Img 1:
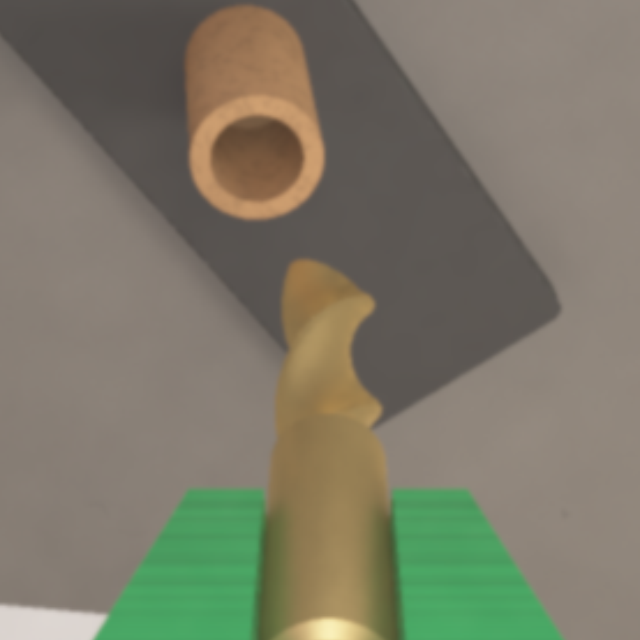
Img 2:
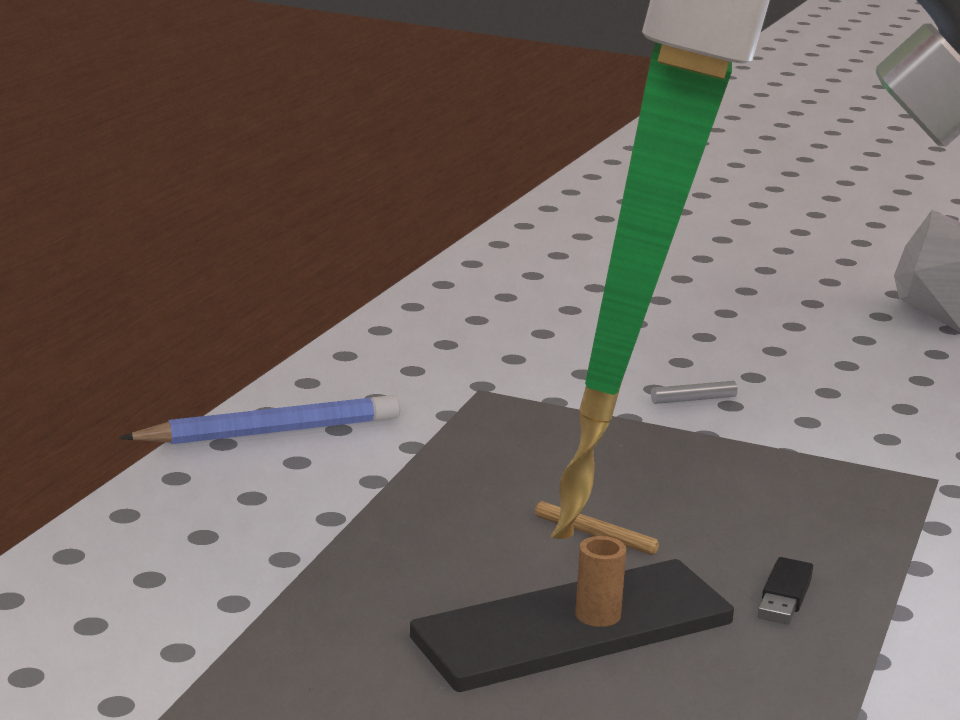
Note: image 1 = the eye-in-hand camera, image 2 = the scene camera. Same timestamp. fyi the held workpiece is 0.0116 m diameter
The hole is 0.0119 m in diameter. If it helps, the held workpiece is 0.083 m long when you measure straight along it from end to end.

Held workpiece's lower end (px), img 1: (328,288)
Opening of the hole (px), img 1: (257,159)
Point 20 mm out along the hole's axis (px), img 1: (268,241)
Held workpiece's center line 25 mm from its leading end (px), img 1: (328,371)
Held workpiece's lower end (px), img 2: (562,534)
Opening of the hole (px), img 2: (603,547)
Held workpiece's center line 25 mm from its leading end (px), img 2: (579,471)
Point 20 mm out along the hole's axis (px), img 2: (606,498)
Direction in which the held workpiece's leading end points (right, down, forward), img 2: [-0.23, 0.92, 0.32]
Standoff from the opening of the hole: 8.0 mm
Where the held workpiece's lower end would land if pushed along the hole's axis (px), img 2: (561,554)
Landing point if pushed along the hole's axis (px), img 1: (322,256)

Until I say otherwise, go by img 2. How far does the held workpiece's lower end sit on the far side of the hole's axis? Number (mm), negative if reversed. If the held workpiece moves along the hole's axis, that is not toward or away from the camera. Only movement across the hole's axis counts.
-7.3

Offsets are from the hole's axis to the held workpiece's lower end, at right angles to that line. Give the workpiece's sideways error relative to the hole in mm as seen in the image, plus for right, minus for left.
-14.7 mm

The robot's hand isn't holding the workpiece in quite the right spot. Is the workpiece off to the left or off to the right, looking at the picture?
It's off to the left.

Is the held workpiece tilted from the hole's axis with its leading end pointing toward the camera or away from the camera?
Toward

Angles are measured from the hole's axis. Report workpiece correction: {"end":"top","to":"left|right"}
{"end":"top","to":"left"}

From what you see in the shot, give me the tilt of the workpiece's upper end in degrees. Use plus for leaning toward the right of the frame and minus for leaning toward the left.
11°

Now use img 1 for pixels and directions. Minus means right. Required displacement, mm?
6.3 mm

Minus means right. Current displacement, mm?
-6.3 mm
